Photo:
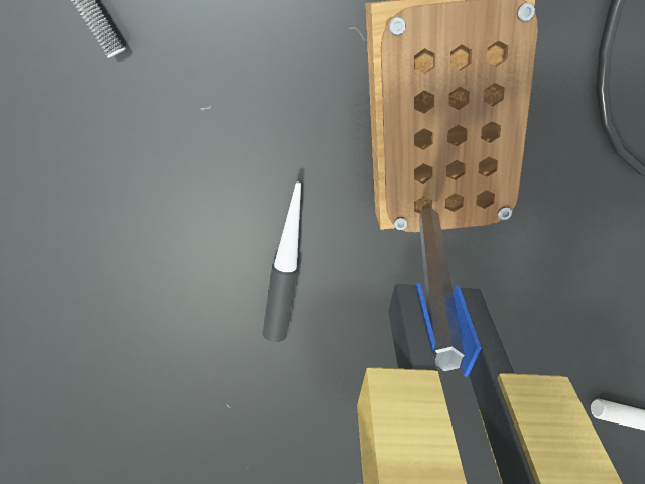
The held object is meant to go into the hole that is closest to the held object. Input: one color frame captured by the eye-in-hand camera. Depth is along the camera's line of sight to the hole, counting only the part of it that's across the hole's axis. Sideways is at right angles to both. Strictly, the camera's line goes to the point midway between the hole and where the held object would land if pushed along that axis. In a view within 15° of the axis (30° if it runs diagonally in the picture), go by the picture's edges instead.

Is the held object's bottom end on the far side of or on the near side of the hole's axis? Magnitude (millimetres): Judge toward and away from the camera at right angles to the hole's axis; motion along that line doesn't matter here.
far side, 0.9 mm

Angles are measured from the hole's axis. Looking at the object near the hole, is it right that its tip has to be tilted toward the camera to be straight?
Yes

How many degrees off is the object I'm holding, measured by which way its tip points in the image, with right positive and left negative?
8.3°
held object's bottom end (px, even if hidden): (428, 215)
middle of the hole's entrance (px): (423, 205)
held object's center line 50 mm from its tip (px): (437, 283)
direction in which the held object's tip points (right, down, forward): [0.15, -0.46, 0.88]
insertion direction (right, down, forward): [-0.03, -0.48, 0.88]

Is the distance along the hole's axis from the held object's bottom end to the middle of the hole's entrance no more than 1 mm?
no
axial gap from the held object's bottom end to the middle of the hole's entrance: 8.0 mm
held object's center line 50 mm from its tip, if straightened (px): (467, 286)
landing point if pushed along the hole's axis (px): (424, 207)
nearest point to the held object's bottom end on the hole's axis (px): (427, 213)
